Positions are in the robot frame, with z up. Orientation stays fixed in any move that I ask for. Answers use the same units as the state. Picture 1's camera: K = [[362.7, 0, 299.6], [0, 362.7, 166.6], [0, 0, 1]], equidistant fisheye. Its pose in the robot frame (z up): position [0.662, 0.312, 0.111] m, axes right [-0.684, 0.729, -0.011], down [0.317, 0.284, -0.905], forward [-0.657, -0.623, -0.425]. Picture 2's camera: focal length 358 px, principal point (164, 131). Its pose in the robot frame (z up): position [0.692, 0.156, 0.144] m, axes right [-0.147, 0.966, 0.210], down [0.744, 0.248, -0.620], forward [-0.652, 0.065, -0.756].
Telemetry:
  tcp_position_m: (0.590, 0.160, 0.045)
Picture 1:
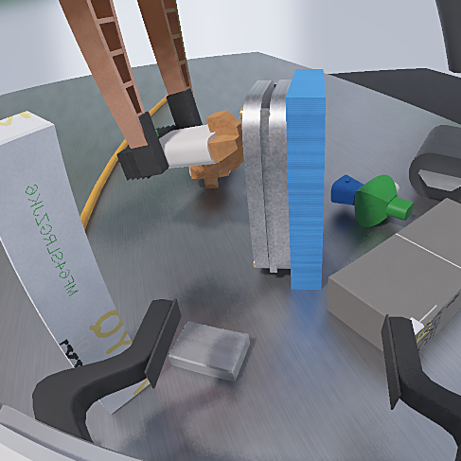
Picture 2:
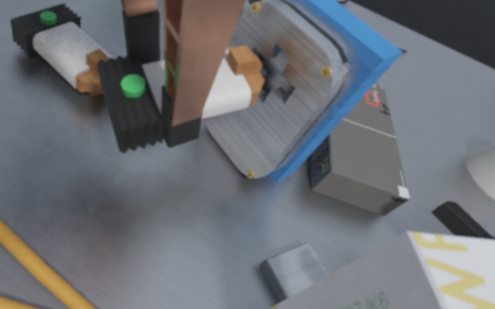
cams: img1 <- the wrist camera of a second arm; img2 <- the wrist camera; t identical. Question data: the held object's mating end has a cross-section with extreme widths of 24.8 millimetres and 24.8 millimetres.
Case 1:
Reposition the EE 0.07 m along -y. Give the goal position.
(0.590, 0.090, 0.045)
